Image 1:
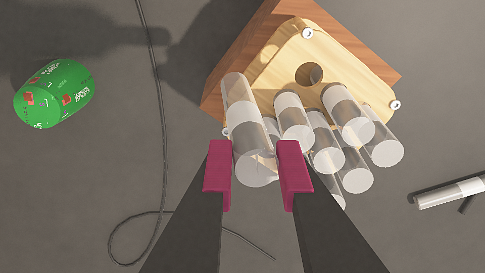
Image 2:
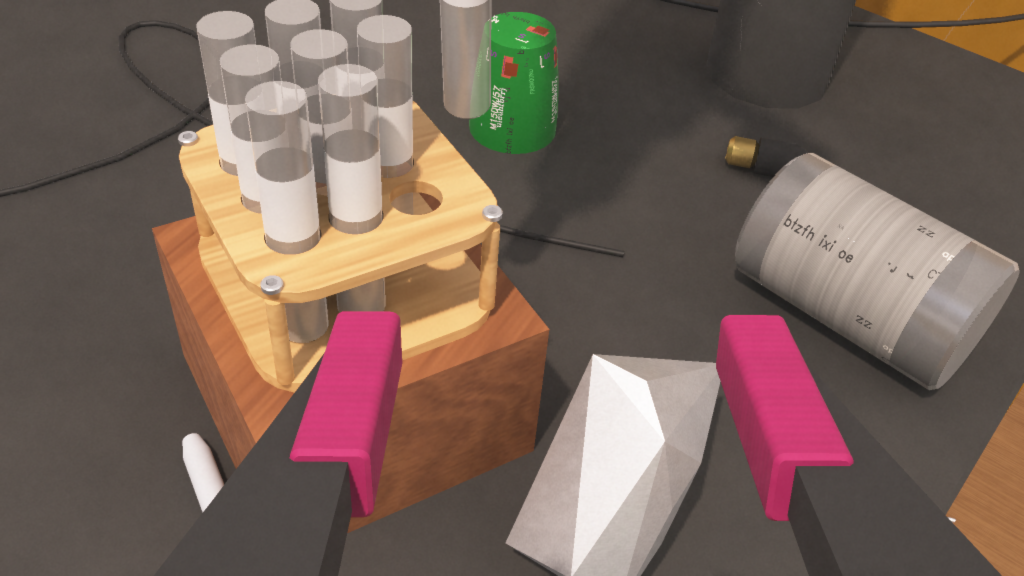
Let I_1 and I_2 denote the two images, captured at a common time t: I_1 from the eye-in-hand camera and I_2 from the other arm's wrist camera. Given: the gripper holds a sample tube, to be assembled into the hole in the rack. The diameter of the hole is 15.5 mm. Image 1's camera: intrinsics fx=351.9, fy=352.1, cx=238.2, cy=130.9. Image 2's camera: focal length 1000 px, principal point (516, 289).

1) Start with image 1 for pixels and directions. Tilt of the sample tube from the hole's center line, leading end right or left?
left
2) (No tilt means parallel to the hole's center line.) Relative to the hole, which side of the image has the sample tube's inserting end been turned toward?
Left
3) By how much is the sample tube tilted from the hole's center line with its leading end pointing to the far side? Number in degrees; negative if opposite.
-1.7
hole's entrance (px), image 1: (309, 75)
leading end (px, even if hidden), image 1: (234, 84)
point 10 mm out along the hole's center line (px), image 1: (312, 81)
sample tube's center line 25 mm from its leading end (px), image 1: (239, 102)
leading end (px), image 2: (467, 105)
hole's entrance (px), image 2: (416, 197)
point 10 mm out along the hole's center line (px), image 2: (415, 170)
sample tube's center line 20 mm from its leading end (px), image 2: (466, 52)
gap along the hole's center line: 7 mm
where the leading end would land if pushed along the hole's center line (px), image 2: (466, 123)
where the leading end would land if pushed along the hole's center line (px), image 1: (234, 80)
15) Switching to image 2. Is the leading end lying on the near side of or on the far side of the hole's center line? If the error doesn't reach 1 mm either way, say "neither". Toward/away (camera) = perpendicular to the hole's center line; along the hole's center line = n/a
far side
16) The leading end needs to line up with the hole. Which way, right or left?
left
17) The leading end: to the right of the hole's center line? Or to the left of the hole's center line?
right
